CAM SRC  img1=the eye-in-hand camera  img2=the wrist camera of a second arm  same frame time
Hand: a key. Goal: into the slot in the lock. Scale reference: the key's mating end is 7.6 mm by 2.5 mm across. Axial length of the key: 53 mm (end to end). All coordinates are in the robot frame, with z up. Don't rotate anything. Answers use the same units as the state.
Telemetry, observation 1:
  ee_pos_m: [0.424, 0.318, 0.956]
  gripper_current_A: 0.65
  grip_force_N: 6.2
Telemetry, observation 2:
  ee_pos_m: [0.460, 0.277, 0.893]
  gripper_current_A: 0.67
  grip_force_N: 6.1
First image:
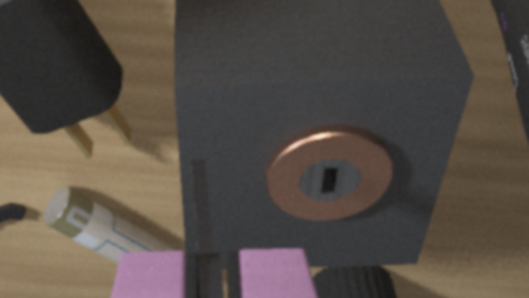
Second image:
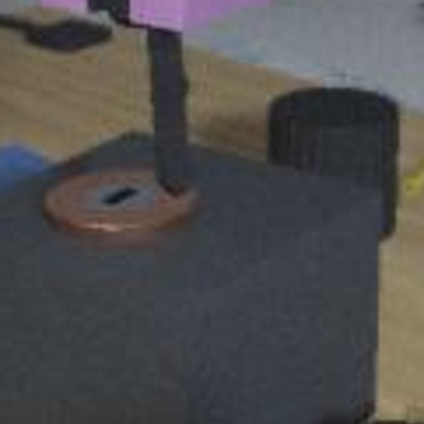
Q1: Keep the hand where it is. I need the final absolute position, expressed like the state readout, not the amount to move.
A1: [0.460, 0.277, 0.893]
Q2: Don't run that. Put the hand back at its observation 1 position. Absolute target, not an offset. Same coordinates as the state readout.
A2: [0.424, 0.318, 0.956]
